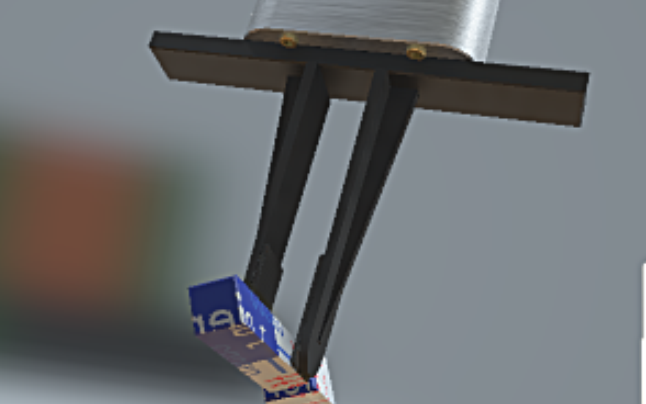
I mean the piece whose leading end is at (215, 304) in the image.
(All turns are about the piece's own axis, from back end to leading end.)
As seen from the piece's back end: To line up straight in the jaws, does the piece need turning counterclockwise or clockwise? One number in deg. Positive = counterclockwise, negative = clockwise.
26.0
